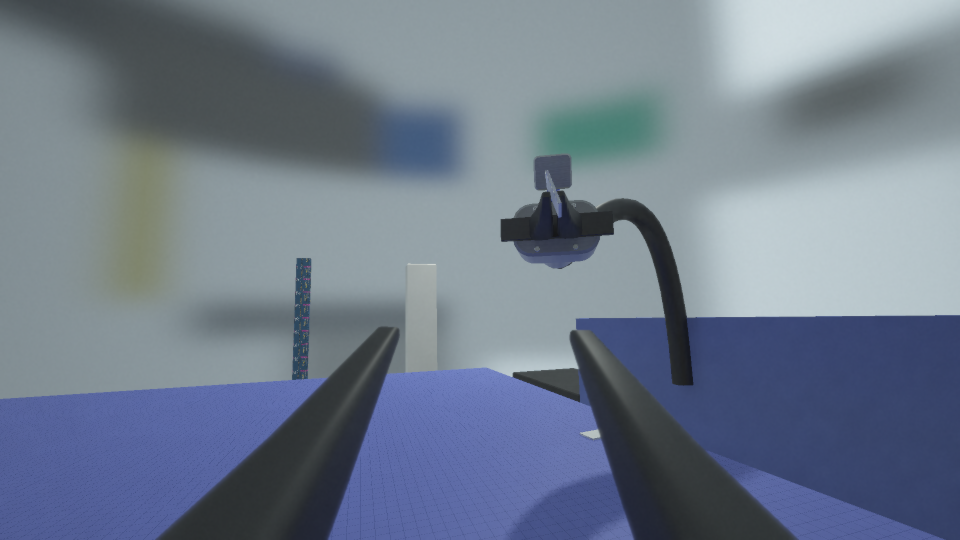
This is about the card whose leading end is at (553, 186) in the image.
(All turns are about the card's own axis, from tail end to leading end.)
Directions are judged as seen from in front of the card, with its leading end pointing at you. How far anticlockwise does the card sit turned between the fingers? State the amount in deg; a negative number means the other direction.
18
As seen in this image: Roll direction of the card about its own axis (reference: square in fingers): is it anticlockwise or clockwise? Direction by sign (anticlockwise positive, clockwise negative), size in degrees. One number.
18
